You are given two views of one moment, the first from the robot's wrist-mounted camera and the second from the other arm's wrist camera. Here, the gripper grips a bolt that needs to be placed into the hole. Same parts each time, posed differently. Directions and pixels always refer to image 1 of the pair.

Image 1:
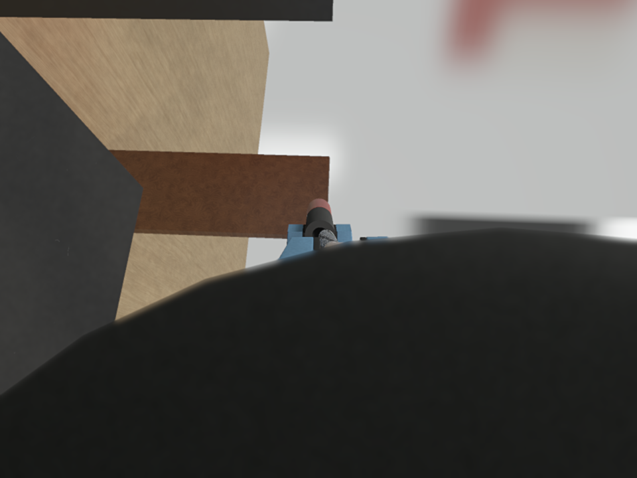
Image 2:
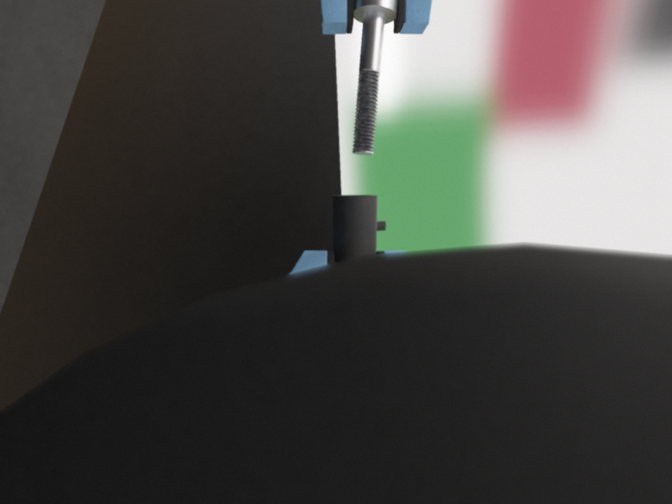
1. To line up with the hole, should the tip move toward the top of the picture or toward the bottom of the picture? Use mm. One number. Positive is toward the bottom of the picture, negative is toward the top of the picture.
2.1

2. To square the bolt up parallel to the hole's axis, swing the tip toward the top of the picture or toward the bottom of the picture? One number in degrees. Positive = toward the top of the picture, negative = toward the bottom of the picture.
4
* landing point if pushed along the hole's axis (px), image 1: [325, 229]

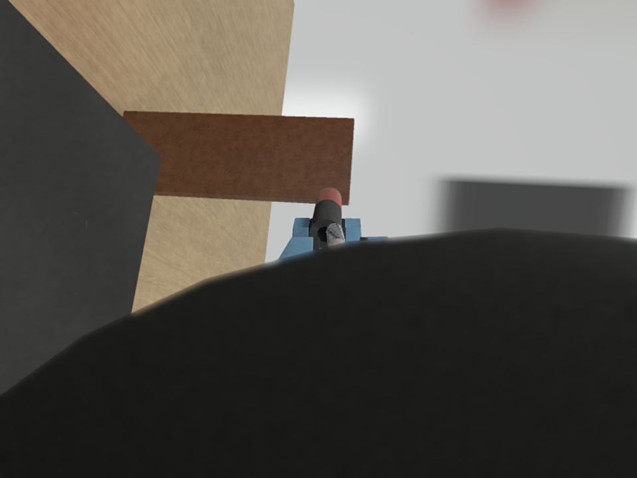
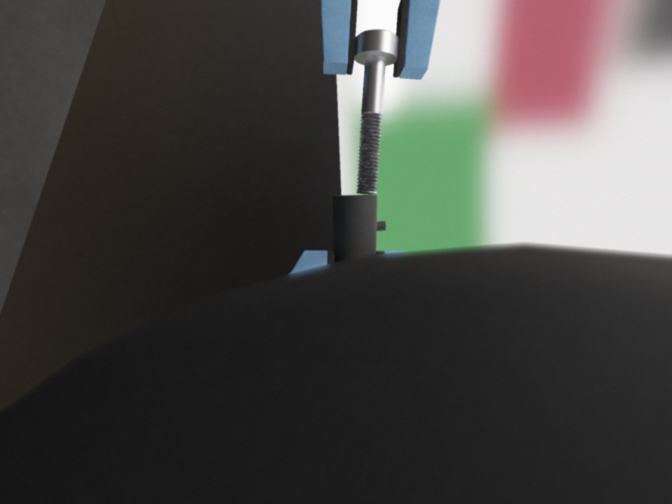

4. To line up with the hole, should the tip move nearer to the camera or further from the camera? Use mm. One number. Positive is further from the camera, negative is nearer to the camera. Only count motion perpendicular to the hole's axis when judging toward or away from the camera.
1.9

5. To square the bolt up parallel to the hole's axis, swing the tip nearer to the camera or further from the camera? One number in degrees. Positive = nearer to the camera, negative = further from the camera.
6
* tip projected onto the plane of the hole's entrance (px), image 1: [334, 230]

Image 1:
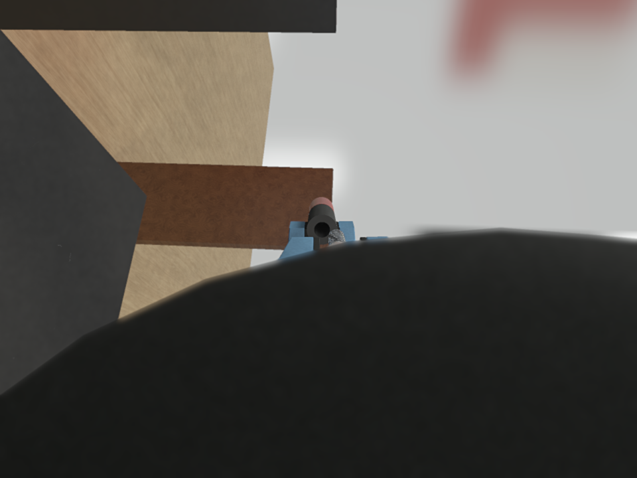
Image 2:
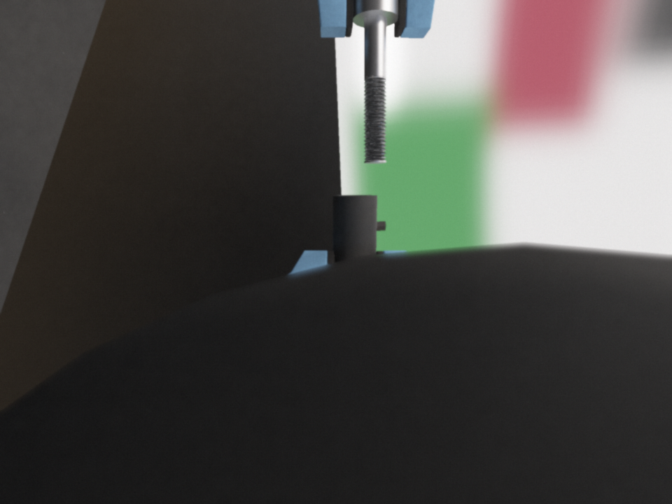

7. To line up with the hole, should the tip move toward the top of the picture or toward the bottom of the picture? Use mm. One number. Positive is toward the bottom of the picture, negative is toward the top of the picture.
-0.8

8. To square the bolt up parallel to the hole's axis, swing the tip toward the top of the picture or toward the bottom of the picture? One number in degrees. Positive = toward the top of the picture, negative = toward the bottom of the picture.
2
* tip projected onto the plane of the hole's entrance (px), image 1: [335, 231]
